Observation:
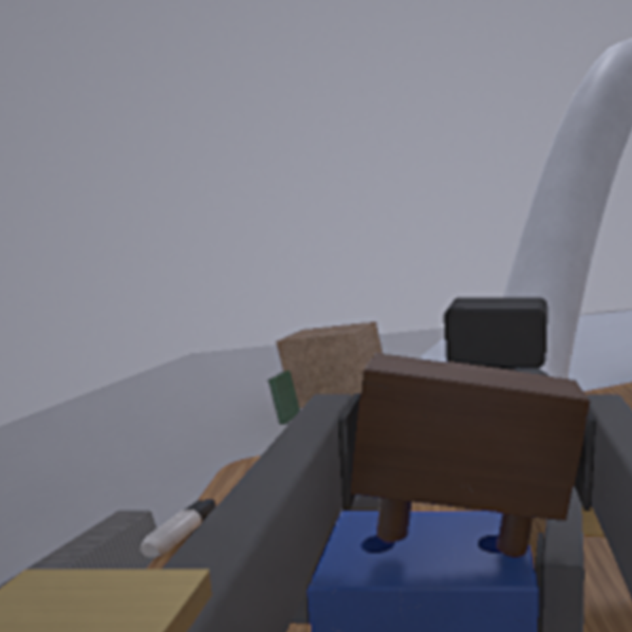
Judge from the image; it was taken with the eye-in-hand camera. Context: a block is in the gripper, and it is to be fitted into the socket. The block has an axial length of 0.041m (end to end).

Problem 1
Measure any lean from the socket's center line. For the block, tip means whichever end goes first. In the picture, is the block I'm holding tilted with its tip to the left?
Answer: Yes

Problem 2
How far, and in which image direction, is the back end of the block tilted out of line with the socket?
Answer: 8° to the right

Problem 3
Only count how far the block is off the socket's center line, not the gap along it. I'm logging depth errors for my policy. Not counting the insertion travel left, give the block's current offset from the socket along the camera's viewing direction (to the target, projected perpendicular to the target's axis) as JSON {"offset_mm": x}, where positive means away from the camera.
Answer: {"offset_mm": -4.9}

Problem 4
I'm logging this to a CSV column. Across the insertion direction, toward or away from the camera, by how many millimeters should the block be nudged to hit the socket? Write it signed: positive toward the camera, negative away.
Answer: -4.9

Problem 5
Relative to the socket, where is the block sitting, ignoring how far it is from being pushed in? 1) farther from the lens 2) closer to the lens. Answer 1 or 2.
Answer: 2

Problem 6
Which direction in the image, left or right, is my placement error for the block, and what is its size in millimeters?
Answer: Right, 3.8 mm

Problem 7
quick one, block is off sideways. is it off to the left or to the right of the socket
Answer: to the right

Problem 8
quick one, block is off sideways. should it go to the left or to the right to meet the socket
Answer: to the left
